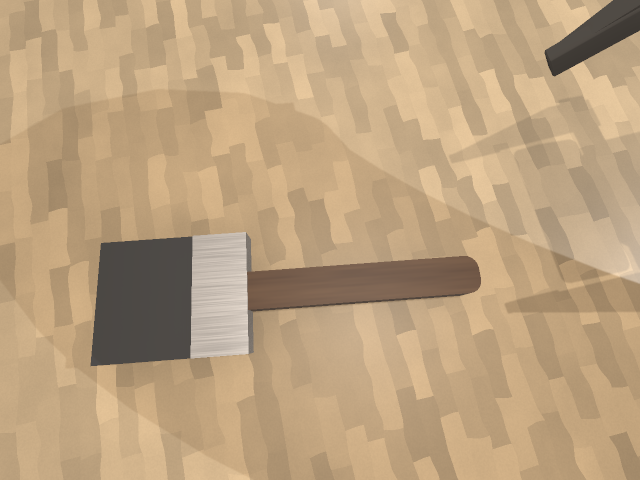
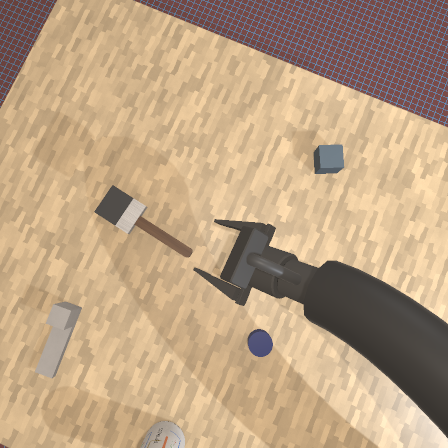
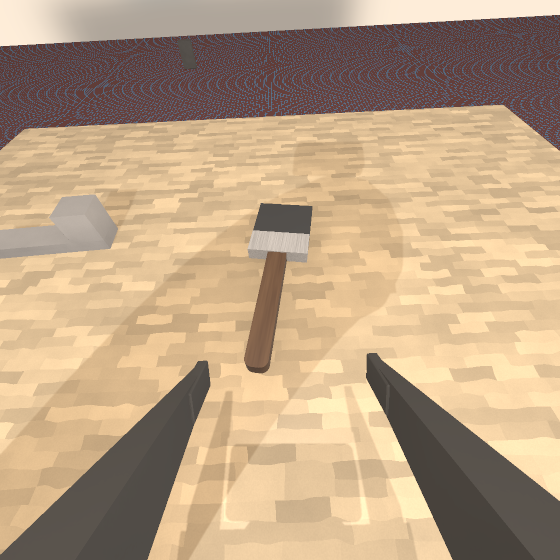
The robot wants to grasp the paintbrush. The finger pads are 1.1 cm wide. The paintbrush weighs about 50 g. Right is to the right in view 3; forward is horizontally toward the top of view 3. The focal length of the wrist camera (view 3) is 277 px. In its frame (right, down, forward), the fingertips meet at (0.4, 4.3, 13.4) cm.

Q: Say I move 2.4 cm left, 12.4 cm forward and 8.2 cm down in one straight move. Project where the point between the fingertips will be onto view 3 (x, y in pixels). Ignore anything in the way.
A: (263, 274)

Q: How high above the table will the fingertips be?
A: -1.1 cm

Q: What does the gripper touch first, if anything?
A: The table

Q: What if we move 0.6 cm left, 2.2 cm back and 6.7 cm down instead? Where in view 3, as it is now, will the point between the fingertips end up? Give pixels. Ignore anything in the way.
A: (281, 441)

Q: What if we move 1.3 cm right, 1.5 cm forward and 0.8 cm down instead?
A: (312, 347)

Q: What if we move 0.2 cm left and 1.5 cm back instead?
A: (283, 402)

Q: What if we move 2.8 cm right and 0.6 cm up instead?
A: (348, 363)
